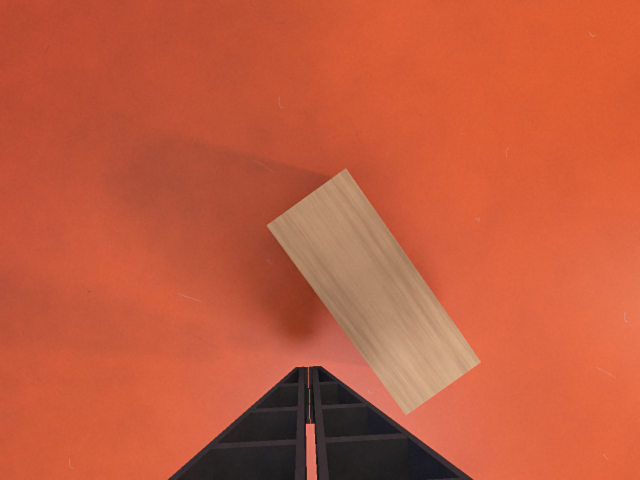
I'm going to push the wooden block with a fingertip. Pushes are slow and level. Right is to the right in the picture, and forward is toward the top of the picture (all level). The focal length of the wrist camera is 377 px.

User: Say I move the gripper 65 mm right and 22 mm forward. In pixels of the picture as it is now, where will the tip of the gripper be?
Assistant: [459, 333]

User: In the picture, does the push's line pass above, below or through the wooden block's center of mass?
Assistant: Below it

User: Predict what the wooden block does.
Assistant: It slides, and turns counterclockwise by about 45° (seen from above).
